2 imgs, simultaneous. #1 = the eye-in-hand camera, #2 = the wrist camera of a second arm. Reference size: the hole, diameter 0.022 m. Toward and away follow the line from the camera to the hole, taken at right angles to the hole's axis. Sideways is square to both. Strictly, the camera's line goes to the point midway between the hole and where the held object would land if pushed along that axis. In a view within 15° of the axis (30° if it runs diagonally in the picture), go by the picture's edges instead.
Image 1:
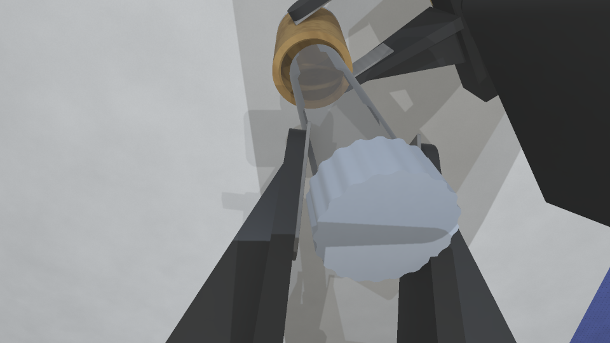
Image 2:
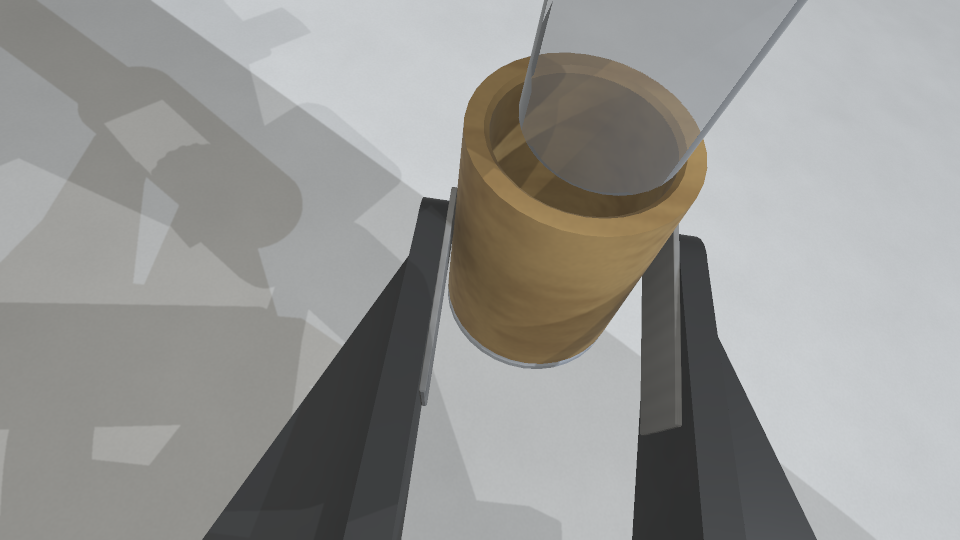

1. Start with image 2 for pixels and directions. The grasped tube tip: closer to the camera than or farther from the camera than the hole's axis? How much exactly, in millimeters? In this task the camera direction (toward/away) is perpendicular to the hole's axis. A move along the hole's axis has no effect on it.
1.7 mm closer
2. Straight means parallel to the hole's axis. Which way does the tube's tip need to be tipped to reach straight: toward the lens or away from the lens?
Toward the lens, by 6°.
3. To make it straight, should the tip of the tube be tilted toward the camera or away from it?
The tip should be tilted 6° toward the camera.
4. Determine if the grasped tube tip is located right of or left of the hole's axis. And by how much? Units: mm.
1.3 mm right
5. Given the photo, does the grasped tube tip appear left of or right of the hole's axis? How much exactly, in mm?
1.3 mm right
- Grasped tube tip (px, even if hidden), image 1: (316, 71)
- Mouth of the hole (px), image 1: (312, 72)
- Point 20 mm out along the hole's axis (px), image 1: (314, 98)
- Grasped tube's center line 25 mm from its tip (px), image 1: (329, 100)
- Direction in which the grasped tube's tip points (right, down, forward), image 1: [-0.11, -0.55, 0.83]
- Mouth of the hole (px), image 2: (586, 134)
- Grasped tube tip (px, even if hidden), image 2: (602, 125)
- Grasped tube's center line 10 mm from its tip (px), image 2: (636, 54)
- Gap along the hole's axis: 3.5 mm
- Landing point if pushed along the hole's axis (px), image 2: (593, 148)
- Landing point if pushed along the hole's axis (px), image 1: (316, 67)
